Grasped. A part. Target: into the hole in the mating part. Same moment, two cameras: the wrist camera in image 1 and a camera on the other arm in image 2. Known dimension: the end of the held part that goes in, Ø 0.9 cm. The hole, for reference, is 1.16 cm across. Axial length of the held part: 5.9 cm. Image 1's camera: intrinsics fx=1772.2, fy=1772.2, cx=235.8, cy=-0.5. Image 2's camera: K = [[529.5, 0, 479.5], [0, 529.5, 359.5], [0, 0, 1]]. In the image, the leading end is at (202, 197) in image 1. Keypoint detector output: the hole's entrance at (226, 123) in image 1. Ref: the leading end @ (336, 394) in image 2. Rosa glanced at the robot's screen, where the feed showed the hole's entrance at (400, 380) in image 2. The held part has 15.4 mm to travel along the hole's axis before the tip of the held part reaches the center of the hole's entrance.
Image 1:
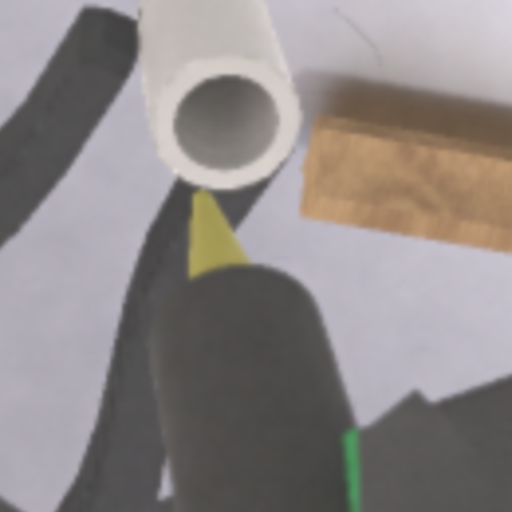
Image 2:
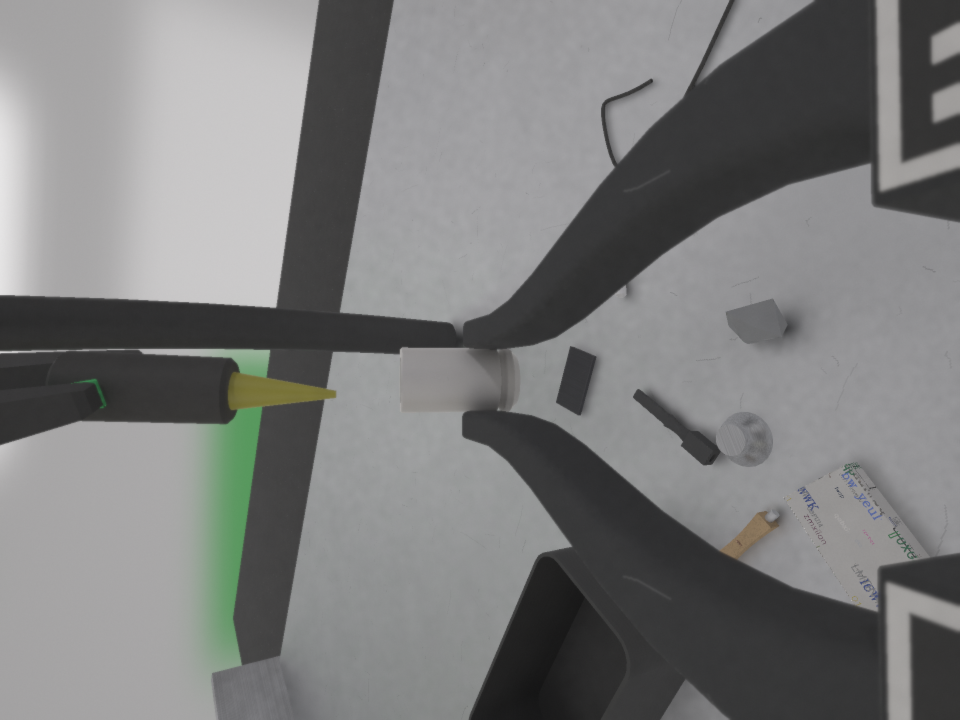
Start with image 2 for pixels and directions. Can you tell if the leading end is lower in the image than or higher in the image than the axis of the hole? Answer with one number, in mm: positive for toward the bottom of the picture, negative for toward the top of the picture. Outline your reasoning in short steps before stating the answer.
Leading end at (336, 394), hole at (400, 380)
Gap along the axis ≈ 15.4 mm
Pushed straight in, it lands at (400, 393)
Its miss has a component of 13.5 px toward the bottom of the picture
Scale that way ≈ 3.99 px/mm
Offset = 13.5 / 3.99 = 3.4 mm
Final answer: 3.4
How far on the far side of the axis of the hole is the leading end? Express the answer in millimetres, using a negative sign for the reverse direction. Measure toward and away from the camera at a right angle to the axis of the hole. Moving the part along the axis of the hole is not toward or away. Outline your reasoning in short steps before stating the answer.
Image 2: leading end at (336, 394), hole at (400, 380)
Image 1: leading end at (202, 197), hole at (226, 123)
Let g be the gap along the axis, d the offset away from image 2's camera, and s the offset downward in image 2
s ≈ 3.4 mm
In image 2 it looks 15.4 mm out along the axis: 1.0 g + 0.02 d = 15.4
In image 1 it looks 6.6 mm out along the axis: 0.45 g - 0.67 d - 0.59 s = 6.6
Solving: g = 15.4 mm, d = -2.5 mm
Final answer: -2.5
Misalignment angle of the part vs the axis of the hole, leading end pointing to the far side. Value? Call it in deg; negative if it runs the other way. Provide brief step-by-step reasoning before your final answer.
Leading end at (336, 394)
50 mm back along its center line: (107, 386)
If it were straight, that would be at (109, 396)
The difference has a component of 3.1 px to the near side
At about 2.31 px/mm, that's 3.1 / 2.31 = 1.3 mm
Its rear end leans asin(1.3 / 50) = 1° that way, so its leading end points to the far side
Final answer: 1
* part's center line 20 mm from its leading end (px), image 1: (229, 310)
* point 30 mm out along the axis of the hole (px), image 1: (262, 262)
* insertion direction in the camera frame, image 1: [-0.12, -0.37, 0.92]
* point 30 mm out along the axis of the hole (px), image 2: (275, 380)
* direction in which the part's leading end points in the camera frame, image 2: [0.98, 0.05, 0.19]
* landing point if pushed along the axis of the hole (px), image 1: (188, 130)
